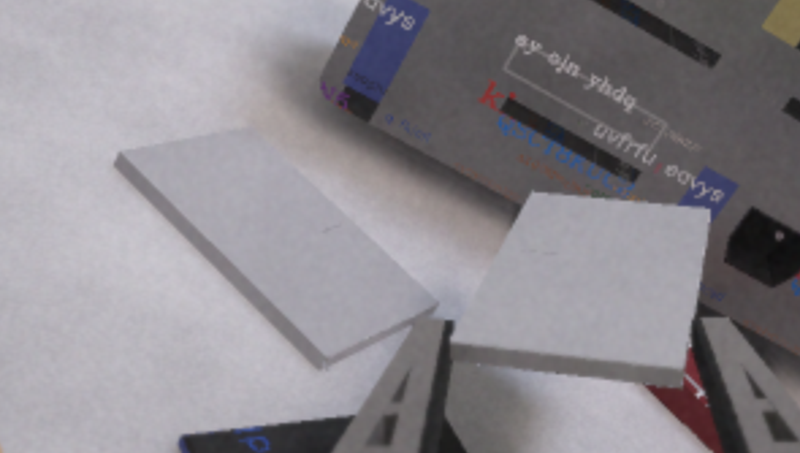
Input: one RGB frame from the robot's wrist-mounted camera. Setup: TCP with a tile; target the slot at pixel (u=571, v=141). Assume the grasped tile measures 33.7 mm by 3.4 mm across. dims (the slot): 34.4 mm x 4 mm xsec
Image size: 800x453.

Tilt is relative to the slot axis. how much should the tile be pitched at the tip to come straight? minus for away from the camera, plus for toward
+3.7°
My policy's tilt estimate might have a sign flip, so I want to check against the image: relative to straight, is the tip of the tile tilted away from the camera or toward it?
The tip is tilted away from the camera.
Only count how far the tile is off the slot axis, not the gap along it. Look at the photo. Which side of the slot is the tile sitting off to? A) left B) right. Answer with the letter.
B
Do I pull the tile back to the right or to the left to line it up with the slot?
left
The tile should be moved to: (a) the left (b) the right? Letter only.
a
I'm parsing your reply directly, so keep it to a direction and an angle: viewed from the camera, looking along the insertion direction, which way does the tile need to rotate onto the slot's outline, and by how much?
clockwise 29.3°
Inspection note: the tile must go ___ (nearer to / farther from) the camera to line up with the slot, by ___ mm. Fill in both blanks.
Farther from, 6.2 mm
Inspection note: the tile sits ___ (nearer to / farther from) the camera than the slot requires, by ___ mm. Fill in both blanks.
Nearer to, 6.2 mm
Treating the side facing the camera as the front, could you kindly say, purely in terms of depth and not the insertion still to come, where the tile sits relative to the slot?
In front of it
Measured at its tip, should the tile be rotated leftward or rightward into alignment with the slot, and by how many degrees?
Leftward, 7.0°
